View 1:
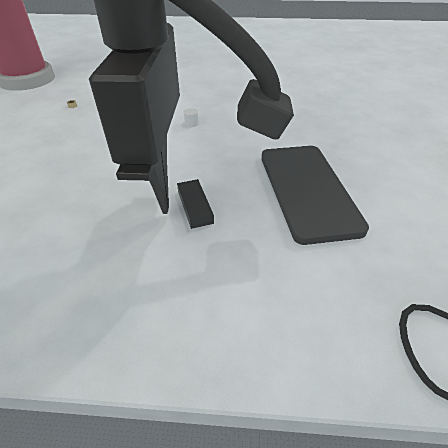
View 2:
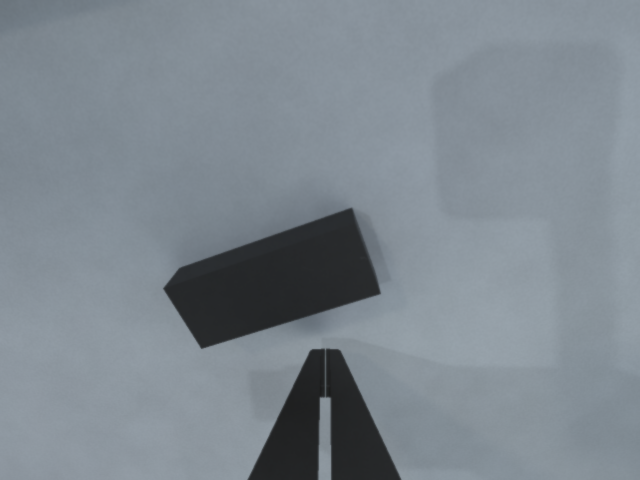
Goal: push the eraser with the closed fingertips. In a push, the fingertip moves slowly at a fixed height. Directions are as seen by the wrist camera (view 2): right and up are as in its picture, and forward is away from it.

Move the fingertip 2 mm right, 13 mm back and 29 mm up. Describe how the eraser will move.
It slides, and turns counterclockwise by about 25° (seen from above).

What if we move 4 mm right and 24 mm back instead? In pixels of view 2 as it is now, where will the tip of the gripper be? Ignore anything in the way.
(343, 383)

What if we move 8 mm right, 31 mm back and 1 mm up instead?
(361, 391)
